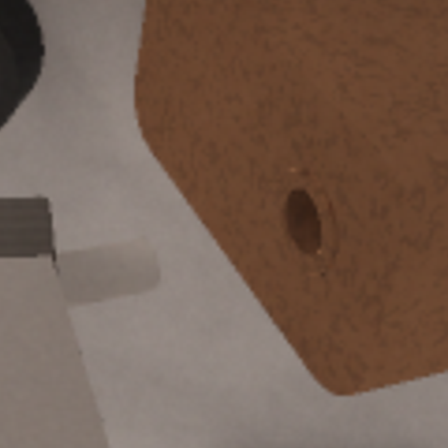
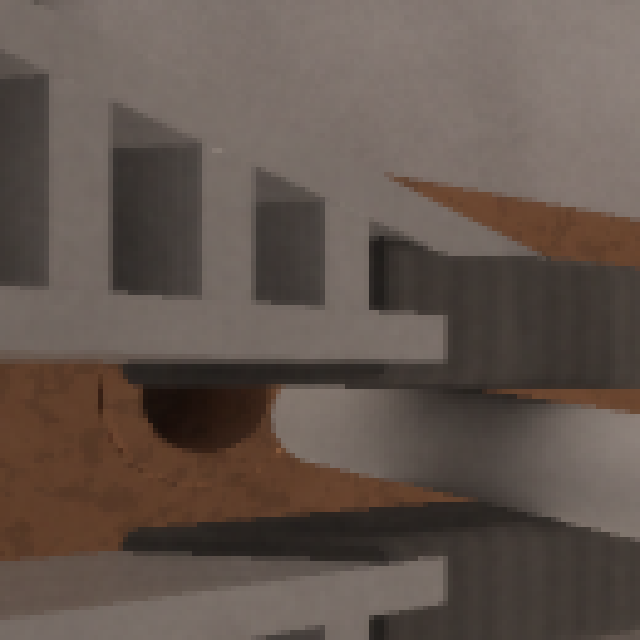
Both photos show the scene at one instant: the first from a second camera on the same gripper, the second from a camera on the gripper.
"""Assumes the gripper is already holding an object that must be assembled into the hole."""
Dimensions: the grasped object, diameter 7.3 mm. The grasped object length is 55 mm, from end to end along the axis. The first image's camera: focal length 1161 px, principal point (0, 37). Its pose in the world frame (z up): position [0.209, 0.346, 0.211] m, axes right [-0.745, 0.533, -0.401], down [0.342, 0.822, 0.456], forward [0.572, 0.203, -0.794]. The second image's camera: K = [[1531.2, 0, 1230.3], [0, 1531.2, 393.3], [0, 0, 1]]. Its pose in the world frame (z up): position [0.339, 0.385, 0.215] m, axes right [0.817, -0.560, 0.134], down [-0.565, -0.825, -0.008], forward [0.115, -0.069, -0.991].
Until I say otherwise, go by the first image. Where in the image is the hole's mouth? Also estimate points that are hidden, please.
(300, 222)
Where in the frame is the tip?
(147, 264)
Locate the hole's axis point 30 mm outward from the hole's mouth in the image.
(110, 258)
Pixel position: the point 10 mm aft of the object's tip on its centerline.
(80, 277)
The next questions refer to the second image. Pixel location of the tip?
(324, 414)
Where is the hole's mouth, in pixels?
(209, 397)
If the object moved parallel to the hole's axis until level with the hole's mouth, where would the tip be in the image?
(179, 395)
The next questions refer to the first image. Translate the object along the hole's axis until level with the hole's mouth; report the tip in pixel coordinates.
(308, 232)
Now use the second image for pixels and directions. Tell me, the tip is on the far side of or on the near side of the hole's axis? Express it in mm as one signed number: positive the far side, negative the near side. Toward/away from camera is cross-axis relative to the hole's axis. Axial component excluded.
-2
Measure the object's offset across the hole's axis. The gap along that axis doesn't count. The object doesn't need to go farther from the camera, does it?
Yes, it does.
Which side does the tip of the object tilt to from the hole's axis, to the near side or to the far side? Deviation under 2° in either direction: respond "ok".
ok
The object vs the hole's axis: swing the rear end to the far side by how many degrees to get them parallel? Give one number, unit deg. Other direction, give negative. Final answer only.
1.2
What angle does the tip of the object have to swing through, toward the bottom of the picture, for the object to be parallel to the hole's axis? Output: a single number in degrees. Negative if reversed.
1.5
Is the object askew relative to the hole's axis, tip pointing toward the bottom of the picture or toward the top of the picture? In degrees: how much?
up, 1.5°
